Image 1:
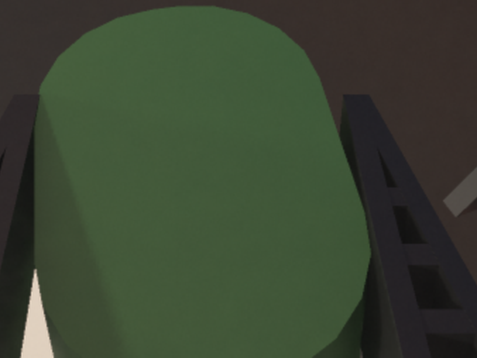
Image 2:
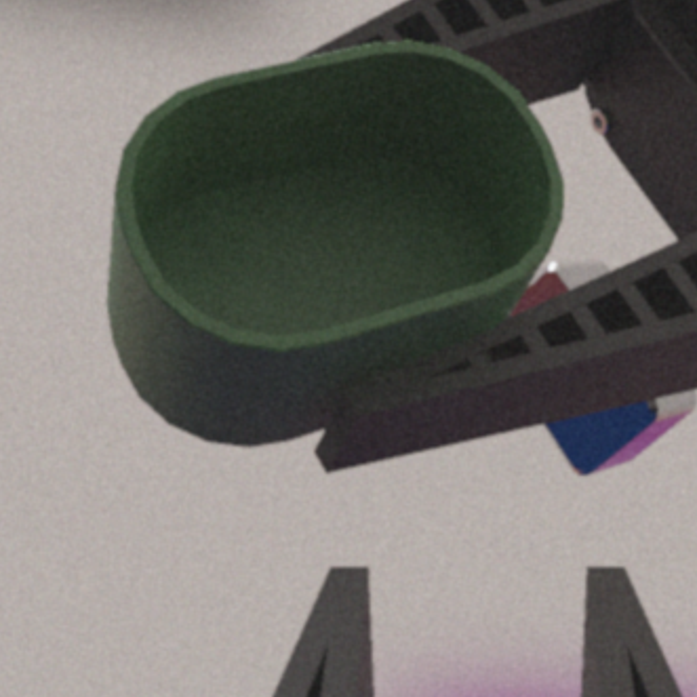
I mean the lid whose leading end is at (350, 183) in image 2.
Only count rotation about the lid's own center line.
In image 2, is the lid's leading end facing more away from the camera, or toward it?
Toward
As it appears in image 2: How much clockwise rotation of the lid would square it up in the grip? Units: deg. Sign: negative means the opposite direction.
-8
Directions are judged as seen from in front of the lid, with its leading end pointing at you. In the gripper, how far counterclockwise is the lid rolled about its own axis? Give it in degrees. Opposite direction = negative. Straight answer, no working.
-8
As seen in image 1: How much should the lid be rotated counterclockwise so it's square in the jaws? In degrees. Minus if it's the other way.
-8
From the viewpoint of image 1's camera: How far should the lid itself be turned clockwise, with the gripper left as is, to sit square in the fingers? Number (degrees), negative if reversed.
+8
